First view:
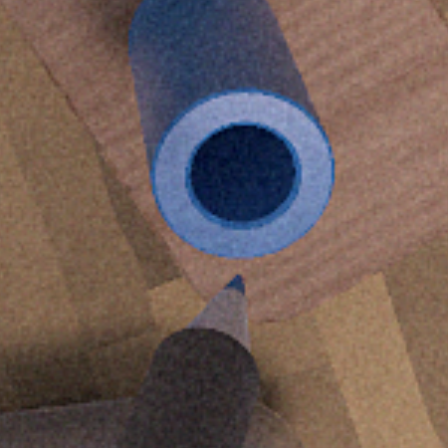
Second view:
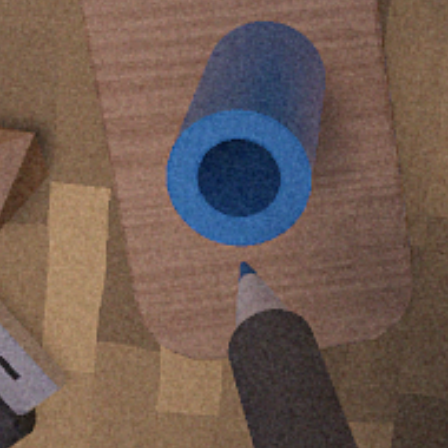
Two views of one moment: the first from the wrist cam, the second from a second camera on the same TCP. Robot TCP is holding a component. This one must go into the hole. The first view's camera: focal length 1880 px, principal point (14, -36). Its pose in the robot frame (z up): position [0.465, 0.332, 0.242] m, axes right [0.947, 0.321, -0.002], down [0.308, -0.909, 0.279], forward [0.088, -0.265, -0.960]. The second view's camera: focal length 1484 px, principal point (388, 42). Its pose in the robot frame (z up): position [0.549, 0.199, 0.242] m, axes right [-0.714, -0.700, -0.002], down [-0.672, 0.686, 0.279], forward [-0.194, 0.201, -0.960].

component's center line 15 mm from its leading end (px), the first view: (211, 357)
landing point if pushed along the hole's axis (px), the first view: (213, 178)
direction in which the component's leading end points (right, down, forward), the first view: [0.27, -0.30, 0.92]
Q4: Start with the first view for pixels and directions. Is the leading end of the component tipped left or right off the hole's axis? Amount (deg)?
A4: 15 deg right
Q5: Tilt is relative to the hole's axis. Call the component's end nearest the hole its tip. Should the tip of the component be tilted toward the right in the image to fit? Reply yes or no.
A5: no
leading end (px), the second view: (243, 265)
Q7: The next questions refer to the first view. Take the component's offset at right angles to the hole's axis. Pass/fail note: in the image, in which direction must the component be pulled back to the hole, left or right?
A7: Right
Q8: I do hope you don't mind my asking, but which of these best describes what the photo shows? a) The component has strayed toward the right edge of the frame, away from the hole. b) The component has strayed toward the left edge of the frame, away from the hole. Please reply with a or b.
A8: b
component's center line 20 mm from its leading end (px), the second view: (274, 356)
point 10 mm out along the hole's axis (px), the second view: (230, 208)
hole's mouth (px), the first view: (243, 176)
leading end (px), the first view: (238, 279)
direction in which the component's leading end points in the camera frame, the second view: [-0.25, -0.35, 0.90]
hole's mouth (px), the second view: (238, 180)
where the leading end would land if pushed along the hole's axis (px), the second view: (261, 188)
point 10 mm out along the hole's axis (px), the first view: (254, 214)
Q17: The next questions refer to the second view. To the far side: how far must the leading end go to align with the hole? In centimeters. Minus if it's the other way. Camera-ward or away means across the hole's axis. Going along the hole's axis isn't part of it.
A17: -0.03
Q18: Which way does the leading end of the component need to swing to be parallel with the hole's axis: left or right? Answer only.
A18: right
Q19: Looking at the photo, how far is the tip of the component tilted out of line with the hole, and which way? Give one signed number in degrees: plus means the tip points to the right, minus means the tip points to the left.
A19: -15°
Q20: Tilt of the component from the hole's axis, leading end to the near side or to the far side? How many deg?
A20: 1 deg to the near side
